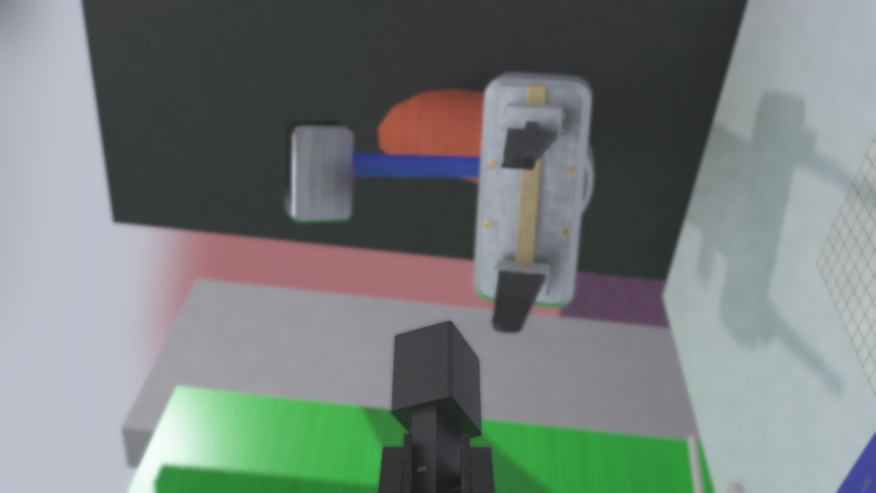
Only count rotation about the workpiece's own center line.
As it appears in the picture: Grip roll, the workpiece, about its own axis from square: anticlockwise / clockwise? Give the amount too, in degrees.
25° anticlockwise
